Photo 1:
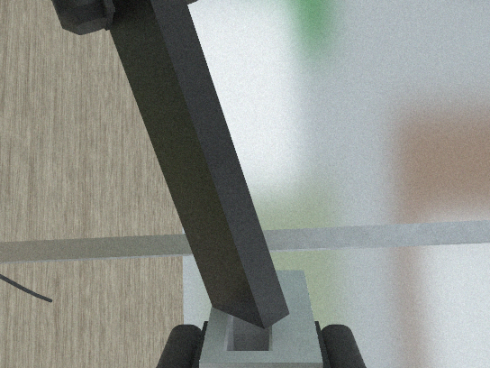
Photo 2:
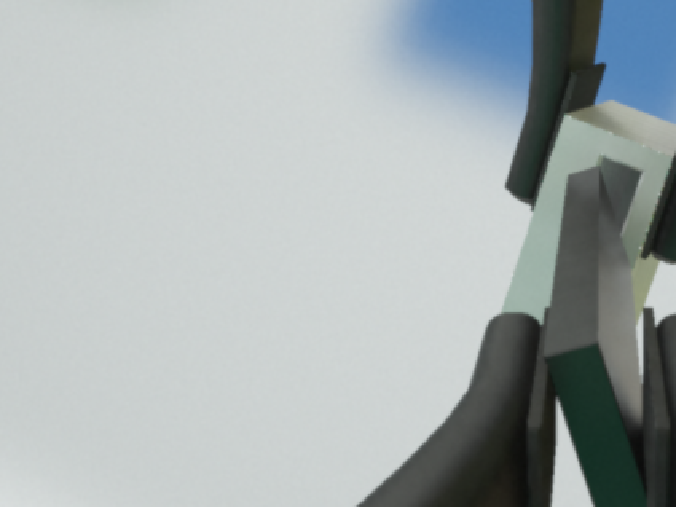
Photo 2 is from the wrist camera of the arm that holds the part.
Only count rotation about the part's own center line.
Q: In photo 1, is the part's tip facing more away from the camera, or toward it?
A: away
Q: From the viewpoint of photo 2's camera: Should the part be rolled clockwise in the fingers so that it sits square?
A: yes
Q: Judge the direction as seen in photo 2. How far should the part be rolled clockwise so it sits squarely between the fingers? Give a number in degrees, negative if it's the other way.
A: 16
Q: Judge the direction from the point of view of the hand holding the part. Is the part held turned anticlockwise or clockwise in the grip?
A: anticlockwise
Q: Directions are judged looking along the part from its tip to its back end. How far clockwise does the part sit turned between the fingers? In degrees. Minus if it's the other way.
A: 16
